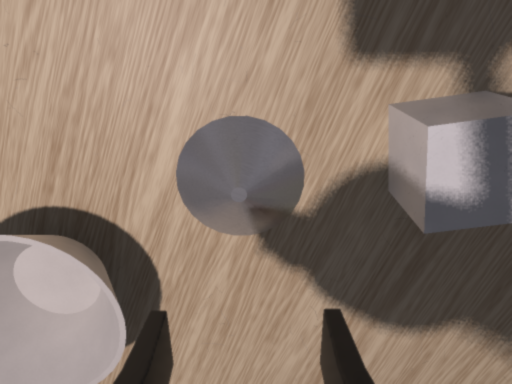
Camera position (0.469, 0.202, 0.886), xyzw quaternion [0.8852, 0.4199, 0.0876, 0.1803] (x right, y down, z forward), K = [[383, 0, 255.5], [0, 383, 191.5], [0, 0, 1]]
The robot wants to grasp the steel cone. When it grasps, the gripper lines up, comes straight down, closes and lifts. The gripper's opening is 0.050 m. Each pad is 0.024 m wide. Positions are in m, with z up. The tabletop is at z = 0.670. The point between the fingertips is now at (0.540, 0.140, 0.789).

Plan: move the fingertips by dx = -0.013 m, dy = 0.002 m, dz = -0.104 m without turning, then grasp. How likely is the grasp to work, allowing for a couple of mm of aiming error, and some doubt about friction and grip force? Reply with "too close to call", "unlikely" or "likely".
unlikely

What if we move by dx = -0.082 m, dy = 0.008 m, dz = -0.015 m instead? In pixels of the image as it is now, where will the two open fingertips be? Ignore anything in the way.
(7, 122) and (175, 120)
